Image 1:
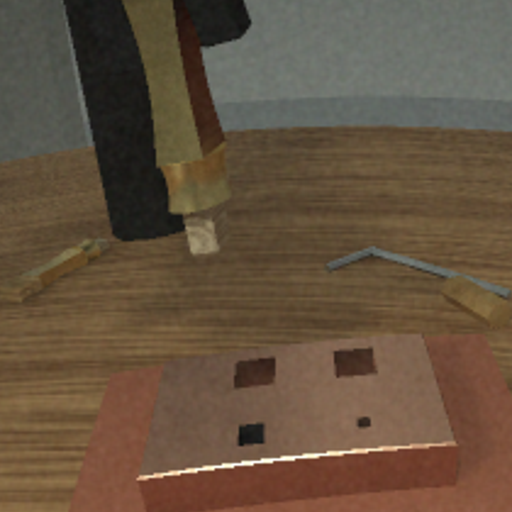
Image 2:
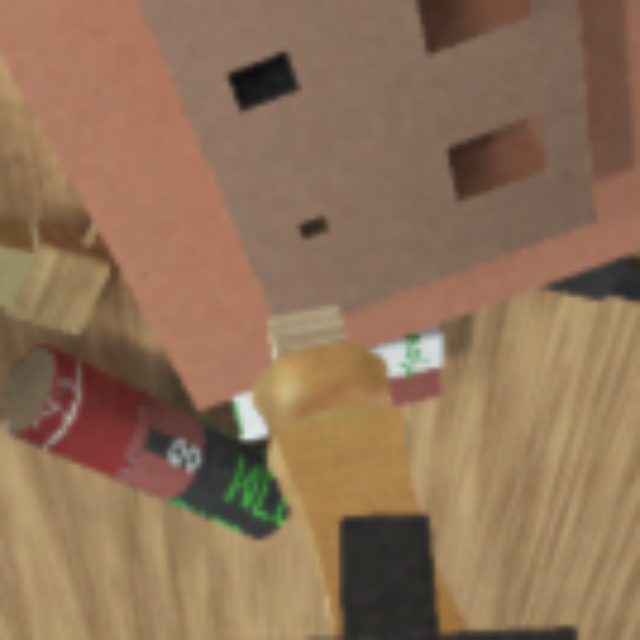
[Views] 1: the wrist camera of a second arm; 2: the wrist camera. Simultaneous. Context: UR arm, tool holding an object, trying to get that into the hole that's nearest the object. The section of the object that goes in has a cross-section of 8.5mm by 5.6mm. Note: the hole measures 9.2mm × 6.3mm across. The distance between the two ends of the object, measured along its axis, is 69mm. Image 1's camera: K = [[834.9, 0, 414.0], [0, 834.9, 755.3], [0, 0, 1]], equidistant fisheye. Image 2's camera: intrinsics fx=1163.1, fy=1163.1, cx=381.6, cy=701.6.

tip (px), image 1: (211, 246)
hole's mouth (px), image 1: (251, 434)
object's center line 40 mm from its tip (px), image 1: (173, 57)
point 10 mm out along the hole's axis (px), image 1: (245, 398)
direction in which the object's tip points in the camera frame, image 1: [0.07, 0.57, 0.82]
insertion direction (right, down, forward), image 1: [0.01, 0.58, 0.82]
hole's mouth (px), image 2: (263, 82)
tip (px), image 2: (304, 328)
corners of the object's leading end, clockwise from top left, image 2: (268, 316), (335, 305), (338, 340), (273, 352)
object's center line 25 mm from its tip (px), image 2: (348, 479)
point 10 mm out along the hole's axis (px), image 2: (277, 125)
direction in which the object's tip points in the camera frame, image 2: [-0.23, -0.82, 0.52]
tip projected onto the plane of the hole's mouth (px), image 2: (229, 83)
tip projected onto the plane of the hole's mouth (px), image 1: (243, 445)
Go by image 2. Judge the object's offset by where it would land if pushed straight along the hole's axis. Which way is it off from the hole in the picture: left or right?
Left
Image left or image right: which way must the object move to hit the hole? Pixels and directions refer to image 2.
Image right
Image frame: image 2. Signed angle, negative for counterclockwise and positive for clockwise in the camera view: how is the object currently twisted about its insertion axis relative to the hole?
12.3°
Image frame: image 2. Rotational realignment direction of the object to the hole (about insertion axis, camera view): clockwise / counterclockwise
counterclockwise
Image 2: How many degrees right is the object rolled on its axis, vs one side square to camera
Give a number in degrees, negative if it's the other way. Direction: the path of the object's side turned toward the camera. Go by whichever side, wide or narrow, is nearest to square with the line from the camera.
8.4
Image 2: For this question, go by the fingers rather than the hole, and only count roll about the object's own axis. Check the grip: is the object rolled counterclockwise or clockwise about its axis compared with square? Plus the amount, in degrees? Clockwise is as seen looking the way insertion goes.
counterclockwise, 0.9 degrees
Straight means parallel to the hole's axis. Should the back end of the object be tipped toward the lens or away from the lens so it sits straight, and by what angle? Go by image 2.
Away from the lens, 3.1°
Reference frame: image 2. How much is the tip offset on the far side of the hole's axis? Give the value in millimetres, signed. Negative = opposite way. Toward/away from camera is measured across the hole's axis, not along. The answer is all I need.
-1.5
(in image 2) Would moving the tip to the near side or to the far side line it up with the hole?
far side
